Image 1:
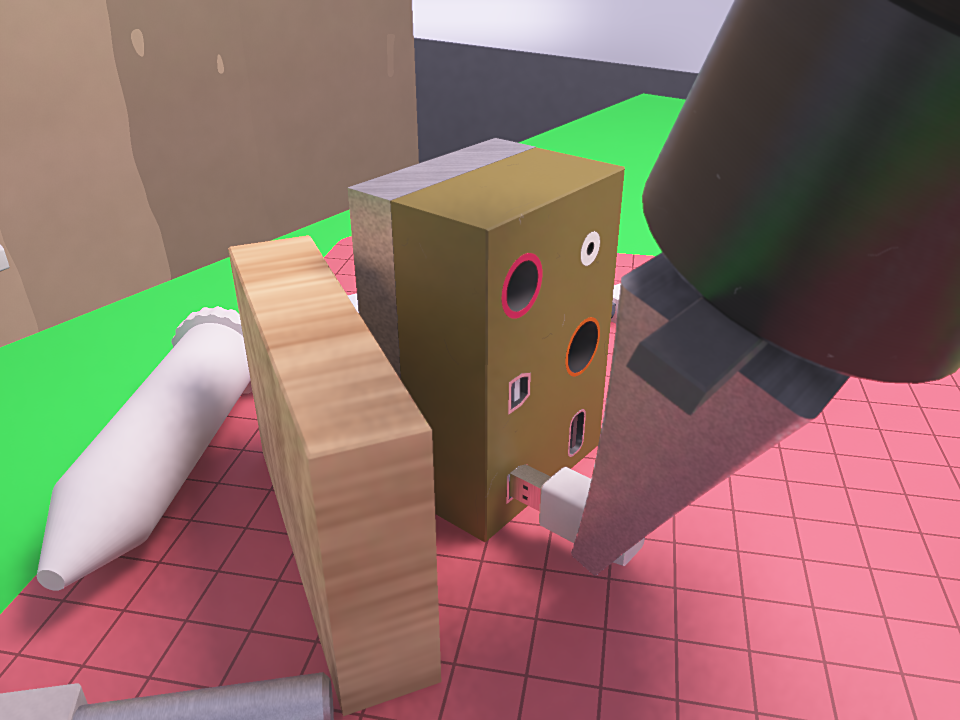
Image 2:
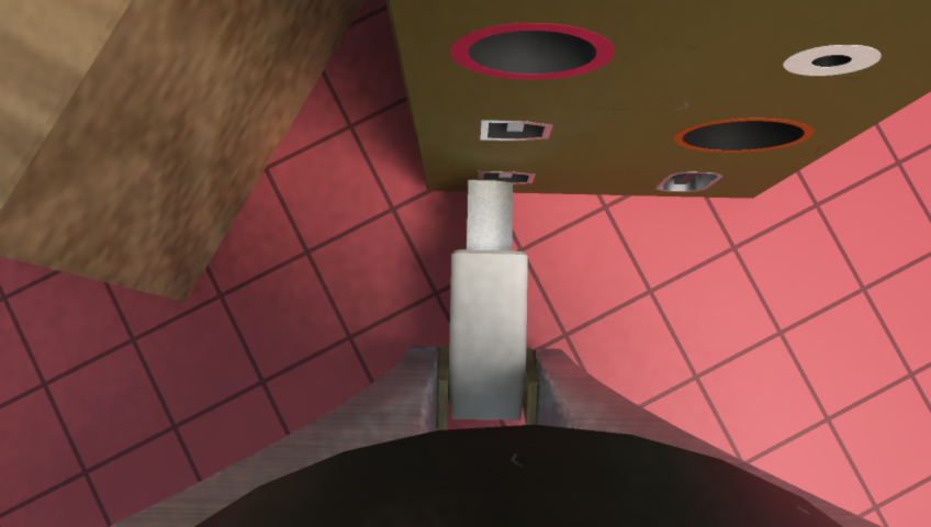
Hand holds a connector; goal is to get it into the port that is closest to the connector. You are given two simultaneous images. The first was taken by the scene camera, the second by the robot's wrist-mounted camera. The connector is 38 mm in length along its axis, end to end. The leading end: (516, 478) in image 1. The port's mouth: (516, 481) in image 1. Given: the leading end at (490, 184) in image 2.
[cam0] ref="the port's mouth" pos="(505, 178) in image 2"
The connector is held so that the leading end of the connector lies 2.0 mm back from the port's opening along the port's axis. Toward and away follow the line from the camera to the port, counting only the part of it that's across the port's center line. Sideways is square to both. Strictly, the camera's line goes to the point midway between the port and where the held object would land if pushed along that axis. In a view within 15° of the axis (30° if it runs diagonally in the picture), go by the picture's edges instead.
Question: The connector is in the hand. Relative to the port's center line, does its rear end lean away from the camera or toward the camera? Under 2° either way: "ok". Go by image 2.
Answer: ok
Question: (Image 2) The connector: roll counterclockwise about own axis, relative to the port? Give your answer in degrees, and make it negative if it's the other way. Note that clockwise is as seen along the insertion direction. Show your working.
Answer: Across its leading end, its midline runs from (468, 183) to (511, 184)
Matched to the port, that would run from (468, 183) to (512, 184)
So it's rolled about 0°
Answer: 0
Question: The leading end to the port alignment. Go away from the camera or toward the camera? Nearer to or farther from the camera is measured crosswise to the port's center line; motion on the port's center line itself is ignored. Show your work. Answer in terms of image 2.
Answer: Image 2: leading end at (490, 184), port at (505, 178)
Image 1: leading end at (516, 478), port at (516, 481)
Let g be the gap along the axis, d the offset away from image 2's camera, and s the offset to the right in image 2
s ≈ -2.6 mm
In image 2 it looks 1.0 mm out along the axis: 0.98 g + 0.21 d = 1.0
In image 1 it looks -1.0 mm across the axis (down is positive): 0.68 d - 0.73 s = -1.0
Solving: g = 1.9 mm, d = -4.3 mm
Answer: Away
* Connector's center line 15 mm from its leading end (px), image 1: (560, 500)
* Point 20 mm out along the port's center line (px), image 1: (574, 511)
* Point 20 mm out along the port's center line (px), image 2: (503, 294)
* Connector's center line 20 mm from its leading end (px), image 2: (487, 304)
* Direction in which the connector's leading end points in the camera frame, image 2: [0.02, -0.99, 0.11]
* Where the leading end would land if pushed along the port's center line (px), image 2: (490, 172)
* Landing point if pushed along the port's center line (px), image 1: (511, 475)
